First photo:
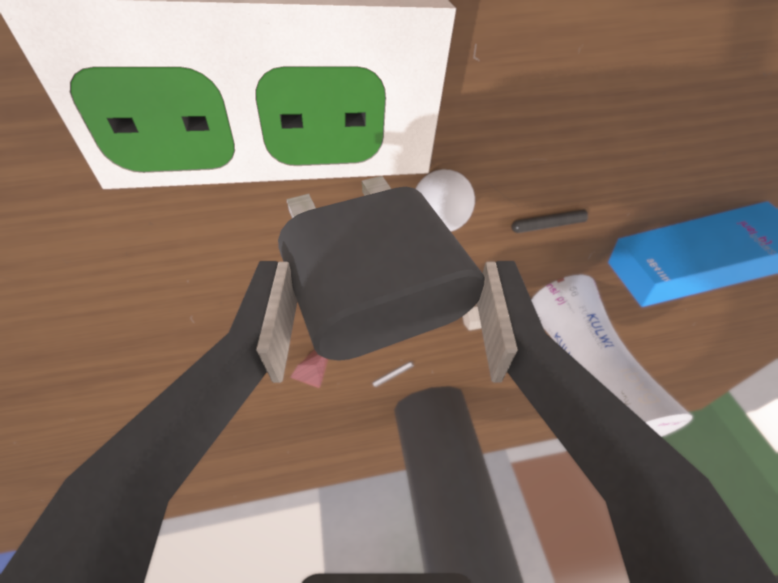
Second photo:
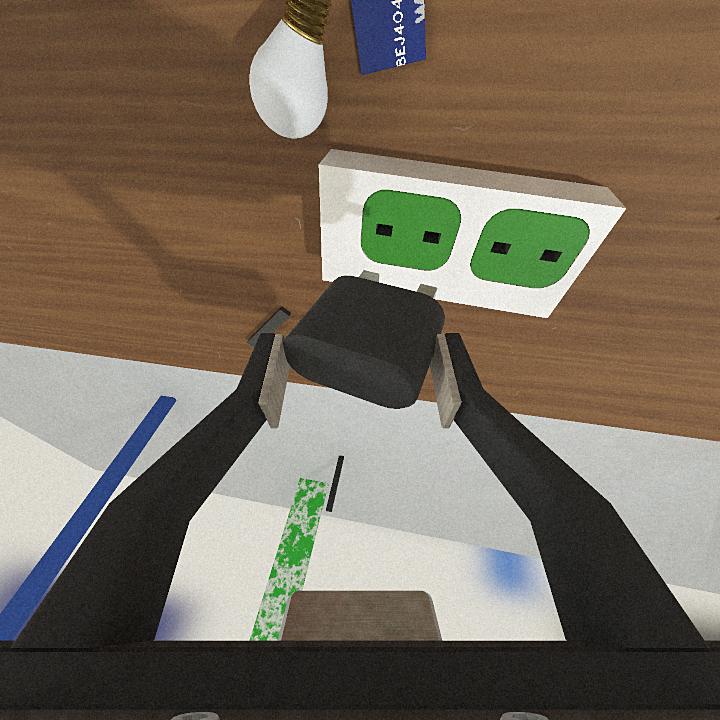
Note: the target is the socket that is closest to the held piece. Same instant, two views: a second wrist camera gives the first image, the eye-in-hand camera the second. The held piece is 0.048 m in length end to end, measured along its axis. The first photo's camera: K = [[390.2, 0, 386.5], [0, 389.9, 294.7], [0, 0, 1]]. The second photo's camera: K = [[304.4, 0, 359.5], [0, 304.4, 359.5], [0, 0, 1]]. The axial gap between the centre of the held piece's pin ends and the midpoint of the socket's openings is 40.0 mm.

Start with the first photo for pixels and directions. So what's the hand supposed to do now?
Tilt the held piece's rear end 12.4 degrees left, pivoting on its tip. Turn it 3.8 degrees clockwise, as seen from its rear end. Move the held piece 1.1 mm toward the camera. Then push it straight in.

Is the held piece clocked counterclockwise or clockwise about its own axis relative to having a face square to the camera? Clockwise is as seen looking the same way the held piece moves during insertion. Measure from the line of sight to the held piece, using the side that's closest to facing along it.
Clockwise

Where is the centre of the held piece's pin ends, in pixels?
[335, 191]

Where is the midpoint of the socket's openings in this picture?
[324, 120]

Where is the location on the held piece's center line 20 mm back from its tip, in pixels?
[360, 236]

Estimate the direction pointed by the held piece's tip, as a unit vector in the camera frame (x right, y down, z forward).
[-0.39, -0.73, 0.57]

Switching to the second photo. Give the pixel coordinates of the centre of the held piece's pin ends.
[399, 282]

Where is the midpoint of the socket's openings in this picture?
[407, 233]

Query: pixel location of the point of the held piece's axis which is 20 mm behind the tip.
[380, 314]

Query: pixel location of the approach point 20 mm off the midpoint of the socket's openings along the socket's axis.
[403, 256]

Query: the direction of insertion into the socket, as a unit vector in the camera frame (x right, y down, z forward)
[0.18, -0.74, 0.64]

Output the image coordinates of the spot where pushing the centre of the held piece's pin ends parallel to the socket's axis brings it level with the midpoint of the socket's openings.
[408, 231]

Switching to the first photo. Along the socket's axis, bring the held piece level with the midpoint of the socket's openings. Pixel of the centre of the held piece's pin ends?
[324, 123]
